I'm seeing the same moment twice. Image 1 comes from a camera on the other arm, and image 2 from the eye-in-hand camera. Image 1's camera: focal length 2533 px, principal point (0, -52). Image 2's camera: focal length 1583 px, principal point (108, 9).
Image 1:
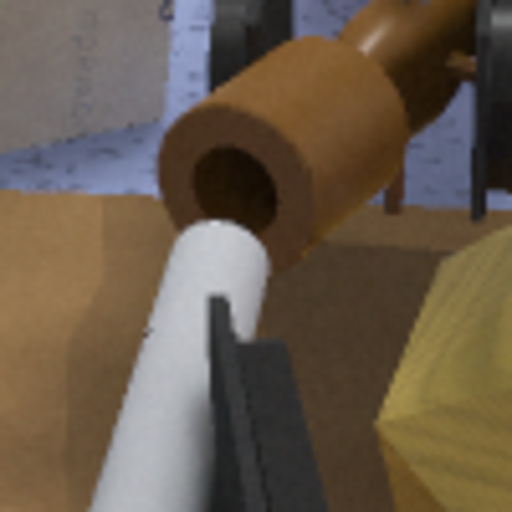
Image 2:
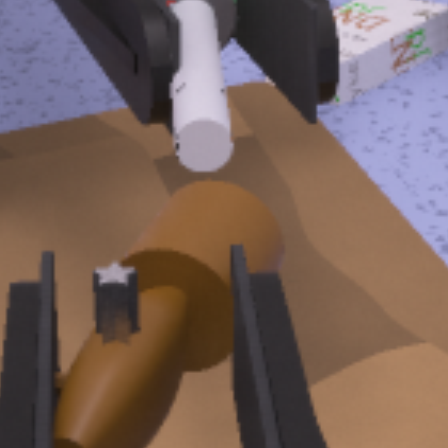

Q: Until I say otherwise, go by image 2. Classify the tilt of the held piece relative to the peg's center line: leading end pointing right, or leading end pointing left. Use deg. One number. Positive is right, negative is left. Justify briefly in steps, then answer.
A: Leading end at (221, 237)
30 mm back along its center line: (122, 385)
If it were straight, that would be at (237, 382)
The difference has a component of 115.6 px left
At about 10.47 px/mm, that's 115.6 / 10.47 = 11.0 mm
Its back end leans asin(11.0 / 30) = 22° that way, so its leading end points right
=> 22
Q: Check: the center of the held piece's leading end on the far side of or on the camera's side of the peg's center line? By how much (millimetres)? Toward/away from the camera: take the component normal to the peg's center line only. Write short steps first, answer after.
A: Image 2: leading end at (221, 237), peg at (203, 145)
Image 1: leading end at (234, 191), peg at (219, 264)
Let g be the gap along the axis, d the offset away from image 2's camera, and s the offset to the right in image 2
s ≈ 1.0 mm
In image 2 it looks 10.5 mm out along the axis: 0.41 g + 0.91 d - 0.01 s = 10.5
In image 1 it looks 5.9 mm out along the axis: 0.52 g - 0.84 d - 0.14 s = 5.9
Solving: g = 17.5 mm, d = 3.7 mm
=> 3.7 mm to the far side
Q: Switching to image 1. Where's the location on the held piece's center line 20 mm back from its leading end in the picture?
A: (349, 103)
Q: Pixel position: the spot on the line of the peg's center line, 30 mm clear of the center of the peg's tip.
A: (270, 82)
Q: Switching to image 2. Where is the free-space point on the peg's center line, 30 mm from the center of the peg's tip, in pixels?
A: (215, 261)
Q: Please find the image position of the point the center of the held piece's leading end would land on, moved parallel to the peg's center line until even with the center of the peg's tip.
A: (214, 172)
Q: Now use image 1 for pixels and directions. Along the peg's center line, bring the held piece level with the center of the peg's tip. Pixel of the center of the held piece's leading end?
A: (202, 306)
